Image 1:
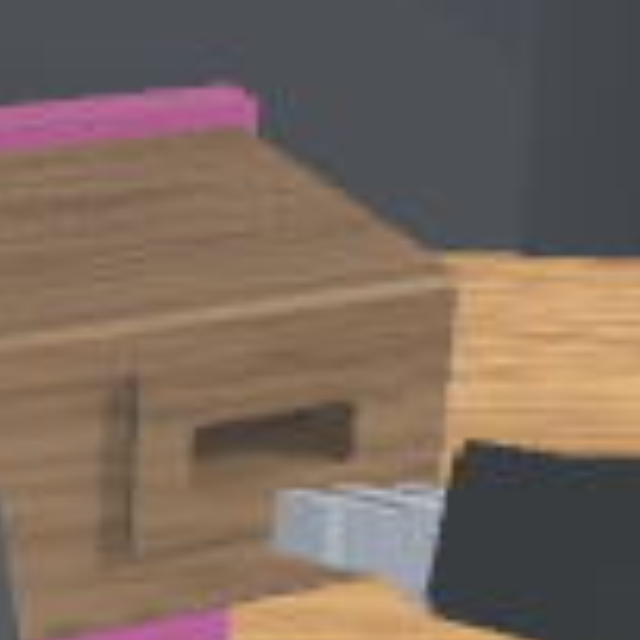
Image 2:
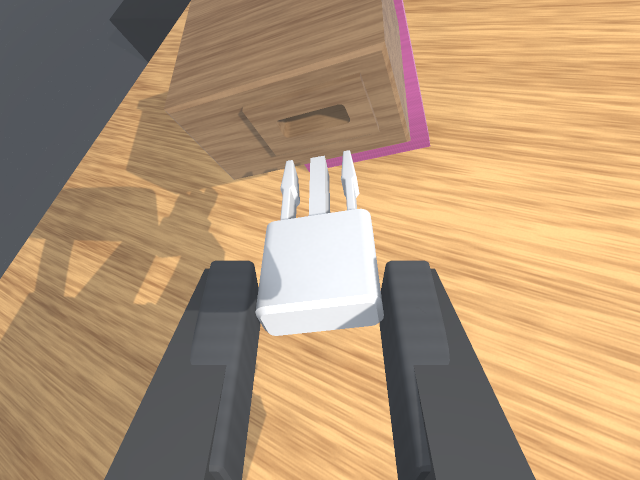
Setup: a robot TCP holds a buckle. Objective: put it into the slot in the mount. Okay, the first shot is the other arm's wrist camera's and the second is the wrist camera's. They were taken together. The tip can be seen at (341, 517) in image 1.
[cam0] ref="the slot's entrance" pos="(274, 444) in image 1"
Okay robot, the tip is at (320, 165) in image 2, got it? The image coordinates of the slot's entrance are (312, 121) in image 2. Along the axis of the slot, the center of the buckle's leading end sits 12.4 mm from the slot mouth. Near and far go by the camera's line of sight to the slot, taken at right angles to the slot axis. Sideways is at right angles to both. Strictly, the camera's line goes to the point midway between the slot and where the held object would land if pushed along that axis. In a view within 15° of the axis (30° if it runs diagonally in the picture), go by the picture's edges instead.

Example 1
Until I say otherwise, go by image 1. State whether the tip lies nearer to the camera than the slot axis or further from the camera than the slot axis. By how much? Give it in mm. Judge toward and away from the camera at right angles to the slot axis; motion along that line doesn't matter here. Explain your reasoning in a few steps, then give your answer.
Image 1: tip at (341, 517), slot at (274, 444)
Image 2: tip at (320, 165), slot at (312, 121)
Let g be the gap along the axis, d the offset away from image 1's camera, and s the offset downward in image 1
s ≈ 1.2 mm
In image 1 it looks 9.7 mm out along the axis: 0.61 g + 0.79 d = 9.7
In image 2 it looks 2.2 mm across the axis (right is positive): 0.94 d - 0.35 s = 2.2
Solving: g = 12.3 mm, d = 2.8 mm
So: further, 2.8 mm
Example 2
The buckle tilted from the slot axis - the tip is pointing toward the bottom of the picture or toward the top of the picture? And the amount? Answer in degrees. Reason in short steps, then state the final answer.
Tip at (341, 517)
10 mm back along its center line: (403, 530)
If it were straight, that would be at (392, 561)
The difference has a component of 30.5 px toward the top of the picture
At about 10.5 px/mm, that's 30.5 / 10.5 = 2.9 mm
Its back end leans asin(2.9 / 10) = 17° that way, so its tip points toward the bottom of the picture
So: down, 17 degrees
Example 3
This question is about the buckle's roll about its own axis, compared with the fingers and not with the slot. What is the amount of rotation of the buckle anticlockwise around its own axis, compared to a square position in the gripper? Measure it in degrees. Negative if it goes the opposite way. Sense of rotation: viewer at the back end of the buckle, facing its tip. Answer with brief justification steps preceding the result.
Across its tip, its midline runs from (340, 549) to (343, 486)
Square in the fingers, that would run from (335, 548) to (348, 486)
So it's rolled about 11° anticlockwise
So: 11
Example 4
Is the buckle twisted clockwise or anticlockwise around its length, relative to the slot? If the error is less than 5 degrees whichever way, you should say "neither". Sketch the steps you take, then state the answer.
Across its tip, its midline runs from (340, 549) to (343, 486)
Matched to the slot, that would run from (344, 548) to (339, 486)
So it's rolled about 9° clockwise
So: clockwise
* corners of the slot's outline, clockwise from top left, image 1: (191, 425), (357, 398), (352, 461), (188, 490)
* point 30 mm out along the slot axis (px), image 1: (425, 572)
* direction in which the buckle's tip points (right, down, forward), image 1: [-0.60, -0.07, 0.79]
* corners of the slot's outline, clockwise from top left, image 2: (274, 121), (343, 103), (351, 122), (285, 138)
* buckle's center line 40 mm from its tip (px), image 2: (320, 296)
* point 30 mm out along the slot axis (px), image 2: (309, 223)
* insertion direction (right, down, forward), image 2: [0.02, -0.90, 0.43]
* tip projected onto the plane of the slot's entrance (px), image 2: (320, 127)
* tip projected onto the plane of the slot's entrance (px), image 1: (282, 467)
